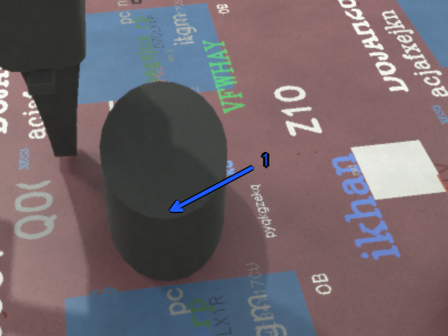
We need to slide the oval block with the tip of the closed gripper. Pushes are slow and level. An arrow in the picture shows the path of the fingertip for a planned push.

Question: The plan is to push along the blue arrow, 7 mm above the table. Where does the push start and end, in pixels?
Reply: From [251, 167] to [171, 210]

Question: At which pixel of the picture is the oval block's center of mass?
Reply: [164, 176]

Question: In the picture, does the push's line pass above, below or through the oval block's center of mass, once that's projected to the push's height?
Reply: Below it

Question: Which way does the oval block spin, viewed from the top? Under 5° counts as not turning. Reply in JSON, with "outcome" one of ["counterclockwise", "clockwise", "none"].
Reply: {"outcome": "clockwise"}
